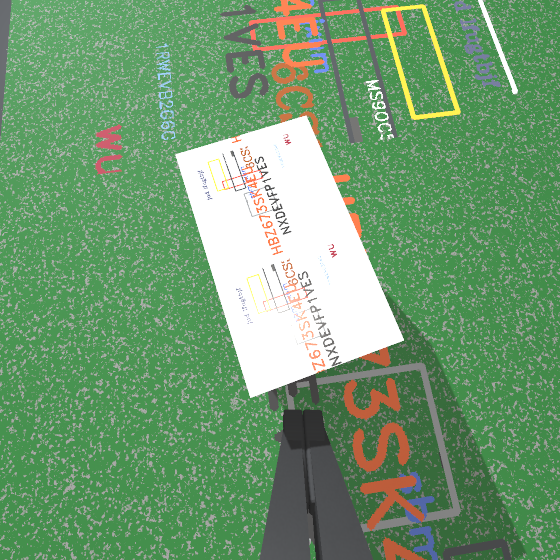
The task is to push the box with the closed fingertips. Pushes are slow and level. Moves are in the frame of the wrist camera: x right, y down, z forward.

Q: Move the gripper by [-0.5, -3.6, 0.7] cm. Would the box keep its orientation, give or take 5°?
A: Yes

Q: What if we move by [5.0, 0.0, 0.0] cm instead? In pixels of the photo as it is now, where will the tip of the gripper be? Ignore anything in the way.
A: [413, 415]

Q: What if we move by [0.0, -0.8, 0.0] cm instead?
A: [302, 398]
